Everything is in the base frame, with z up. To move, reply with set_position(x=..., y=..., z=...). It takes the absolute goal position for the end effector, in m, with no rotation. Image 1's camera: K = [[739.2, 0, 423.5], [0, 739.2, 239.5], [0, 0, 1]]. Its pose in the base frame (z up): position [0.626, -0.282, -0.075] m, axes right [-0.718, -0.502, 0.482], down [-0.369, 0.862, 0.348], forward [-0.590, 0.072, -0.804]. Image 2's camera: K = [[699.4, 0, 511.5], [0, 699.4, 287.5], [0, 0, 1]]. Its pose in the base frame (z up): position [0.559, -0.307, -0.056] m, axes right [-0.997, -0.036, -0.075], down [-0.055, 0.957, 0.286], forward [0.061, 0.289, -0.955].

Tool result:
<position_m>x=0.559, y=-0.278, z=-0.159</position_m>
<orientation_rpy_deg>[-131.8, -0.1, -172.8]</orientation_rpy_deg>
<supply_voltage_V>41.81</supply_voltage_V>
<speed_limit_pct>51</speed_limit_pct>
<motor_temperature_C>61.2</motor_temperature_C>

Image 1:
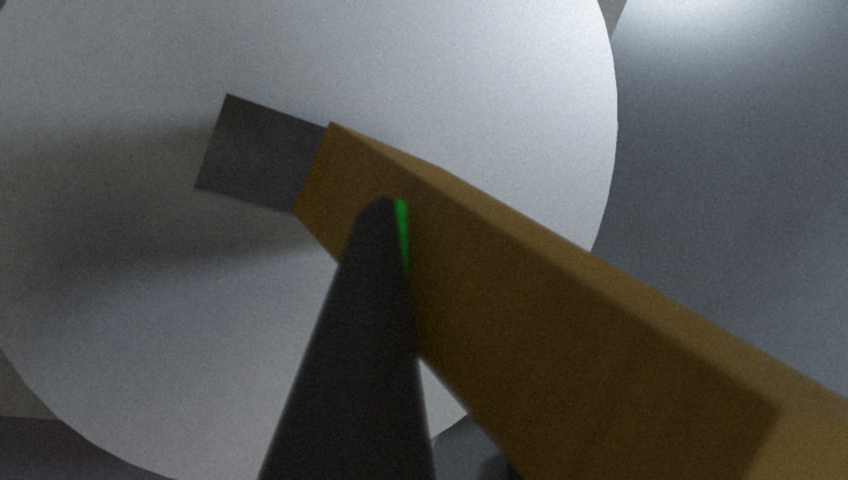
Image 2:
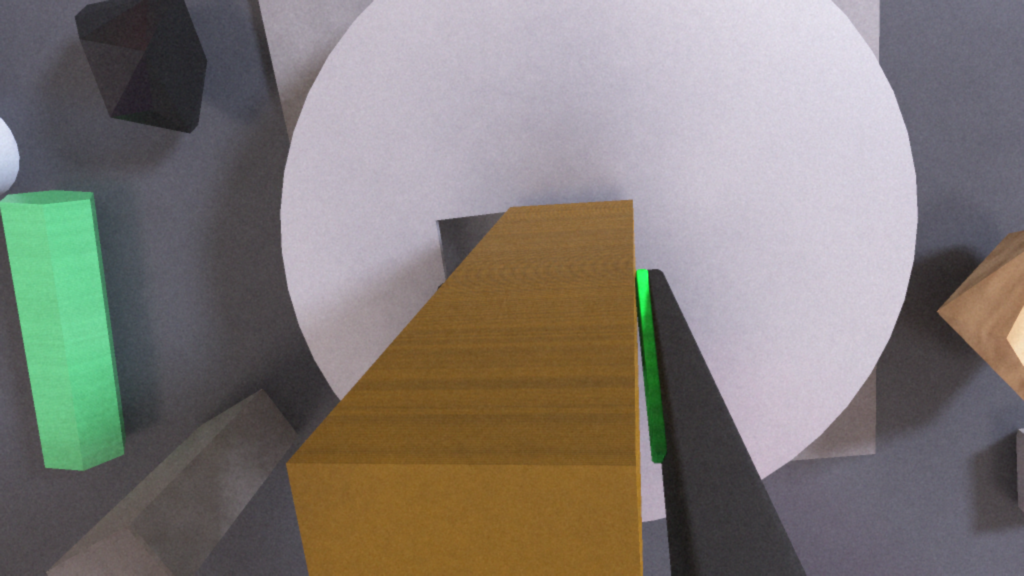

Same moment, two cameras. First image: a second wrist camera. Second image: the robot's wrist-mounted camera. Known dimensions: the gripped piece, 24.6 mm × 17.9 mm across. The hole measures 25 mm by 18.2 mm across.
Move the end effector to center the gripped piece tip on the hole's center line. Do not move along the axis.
set_position(x=0.575, y=-0.274, z=-0.159)
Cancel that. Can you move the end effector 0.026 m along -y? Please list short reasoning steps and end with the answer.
Now at x=0.559, y=-0.278, z=-0.159
Move by x=0.000, y=-0.026, z=0.000
x: 0.559 + 0.000 = 0.559
y: -0.278 - 0.026 = -0.304
z: -0.159 + 0.000 = -0.159
Answer: set_position(x=0.559, y=-0.304, z=-0.159)
